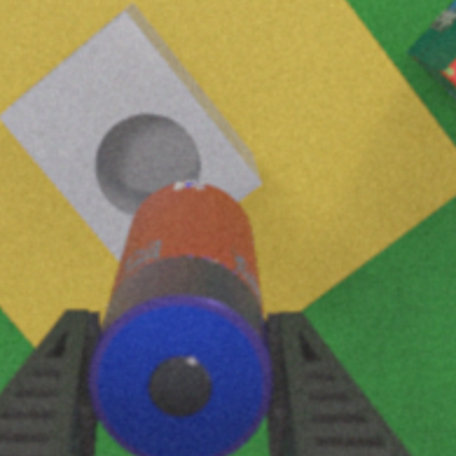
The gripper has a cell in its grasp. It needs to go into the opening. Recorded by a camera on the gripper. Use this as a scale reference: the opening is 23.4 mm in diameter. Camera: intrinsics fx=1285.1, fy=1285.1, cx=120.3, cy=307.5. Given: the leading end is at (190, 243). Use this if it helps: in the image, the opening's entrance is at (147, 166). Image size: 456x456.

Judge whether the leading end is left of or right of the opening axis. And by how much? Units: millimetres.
right, 9.2 mm
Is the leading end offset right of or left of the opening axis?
right
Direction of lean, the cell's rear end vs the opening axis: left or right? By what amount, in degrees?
left, 1°
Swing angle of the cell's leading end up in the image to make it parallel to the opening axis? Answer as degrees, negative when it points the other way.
0
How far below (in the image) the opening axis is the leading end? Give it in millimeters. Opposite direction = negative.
0.2
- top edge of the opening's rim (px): (147, 113)
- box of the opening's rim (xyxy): [94, 113, 200, 218]
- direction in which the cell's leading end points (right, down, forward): [0.07, -0.28, 0.96]
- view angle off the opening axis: 10°
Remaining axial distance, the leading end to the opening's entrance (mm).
Unclear when looking along the axis: roughly 62 to 91 mm. A look from the side would settle it.
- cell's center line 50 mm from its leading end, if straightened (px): (191, 332)
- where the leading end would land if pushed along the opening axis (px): (189, 167)
